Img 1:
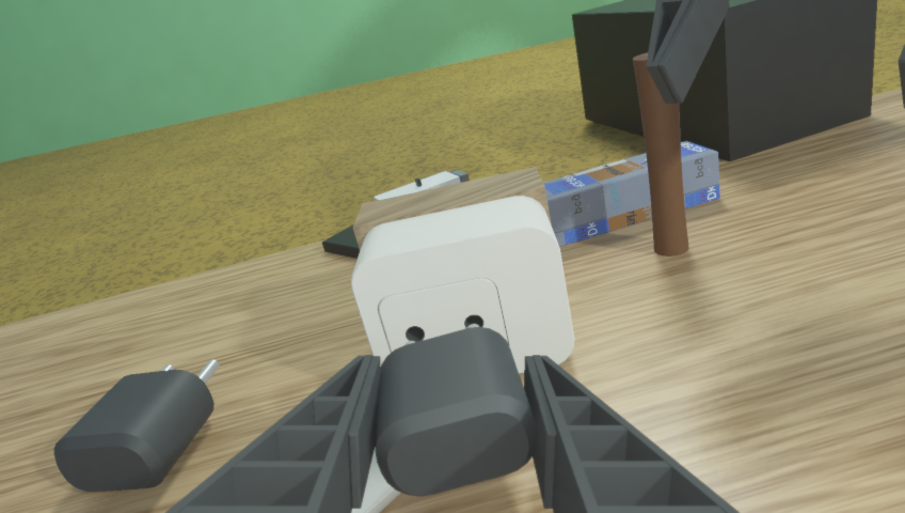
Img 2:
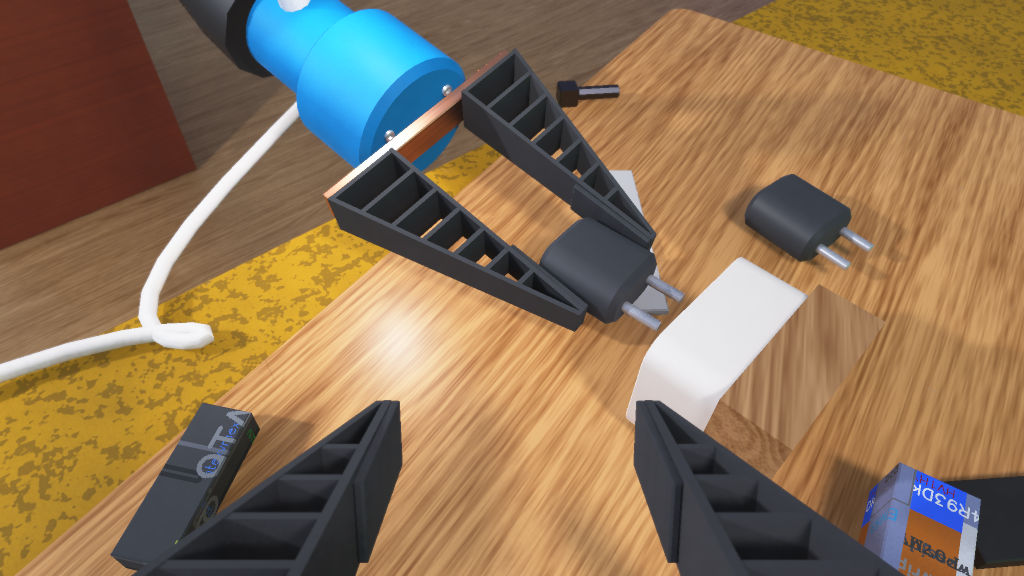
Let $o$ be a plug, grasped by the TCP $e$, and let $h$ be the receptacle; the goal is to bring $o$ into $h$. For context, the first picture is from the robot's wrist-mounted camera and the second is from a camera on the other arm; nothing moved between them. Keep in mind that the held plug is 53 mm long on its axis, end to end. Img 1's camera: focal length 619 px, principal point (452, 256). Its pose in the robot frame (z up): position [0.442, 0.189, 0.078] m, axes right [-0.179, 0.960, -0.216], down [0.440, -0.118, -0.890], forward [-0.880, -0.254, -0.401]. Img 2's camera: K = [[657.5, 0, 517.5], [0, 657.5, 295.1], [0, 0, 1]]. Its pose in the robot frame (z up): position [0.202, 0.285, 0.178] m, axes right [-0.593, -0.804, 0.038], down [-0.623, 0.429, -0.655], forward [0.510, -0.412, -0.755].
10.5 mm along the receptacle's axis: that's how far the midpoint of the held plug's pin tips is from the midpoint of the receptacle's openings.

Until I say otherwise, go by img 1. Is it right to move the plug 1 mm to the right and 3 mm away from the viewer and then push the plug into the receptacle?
Not yet. Tilt the plug's tail end 5° to the left and 3° away from the viewer, pivoting on its tip. Turn it 2° clockwise, as seen from its tail end. Then make that move, and push it straight in.

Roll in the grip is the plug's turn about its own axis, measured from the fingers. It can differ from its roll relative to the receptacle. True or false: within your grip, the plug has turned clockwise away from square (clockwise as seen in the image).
False

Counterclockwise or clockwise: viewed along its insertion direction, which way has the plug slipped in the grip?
It has slipped counterclockwise in the grip.

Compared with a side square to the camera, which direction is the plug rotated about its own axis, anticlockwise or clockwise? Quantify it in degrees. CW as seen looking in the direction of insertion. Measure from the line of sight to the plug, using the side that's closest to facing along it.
8° anticlockwise
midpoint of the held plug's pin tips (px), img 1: (442, 338)
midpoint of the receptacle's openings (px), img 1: (444, 328)
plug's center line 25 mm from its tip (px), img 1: (448, 384)
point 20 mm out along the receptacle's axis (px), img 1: (443, 365)
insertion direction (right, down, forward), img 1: [0.00, -0.41, 0.91]
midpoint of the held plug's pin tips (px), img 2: (671, 312)
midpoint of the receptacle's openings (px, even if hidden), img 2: (692, 332)
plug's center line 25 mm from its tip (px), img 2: (616, 280)
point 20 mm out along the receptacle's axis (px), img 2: (649, 304)
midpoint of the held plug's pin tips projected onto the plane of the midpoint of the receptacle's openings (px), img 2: (694, 327)
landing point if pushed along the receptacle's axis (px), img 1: (442, 320)
